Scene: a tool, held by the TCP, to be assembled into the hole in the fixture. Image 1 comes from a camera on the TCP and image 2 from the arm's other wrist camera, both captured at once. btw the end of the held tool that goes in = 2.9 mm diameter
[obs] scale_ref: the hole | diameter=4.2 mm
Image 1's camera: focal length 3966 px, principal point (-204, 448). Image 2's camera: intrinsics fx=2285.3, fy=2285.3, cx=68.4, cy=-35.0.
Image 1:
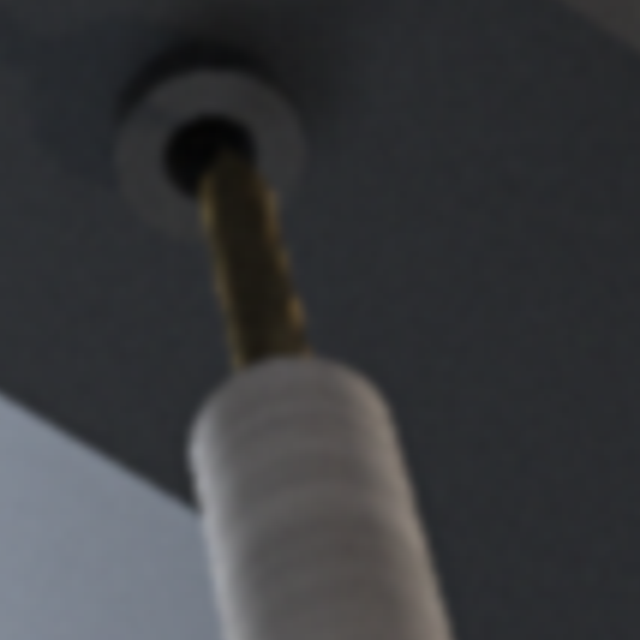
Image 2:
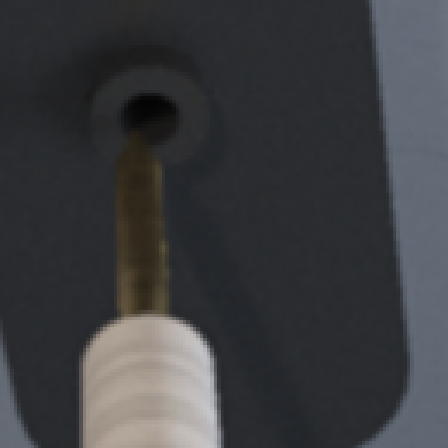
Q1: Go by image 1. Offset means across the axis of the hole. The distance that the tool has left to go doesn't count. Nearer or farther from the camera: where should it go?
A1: farther
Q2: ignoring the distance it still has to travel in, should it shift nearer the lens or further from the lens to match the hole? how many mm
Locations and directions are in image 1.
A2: further from the lens, 1 mm
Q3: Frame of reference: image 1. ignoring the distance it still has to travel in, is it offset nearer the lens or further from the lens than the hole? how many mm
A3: nearer the lens, 1 mm
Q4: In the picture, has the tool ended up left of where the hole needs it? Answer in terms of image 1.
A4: No
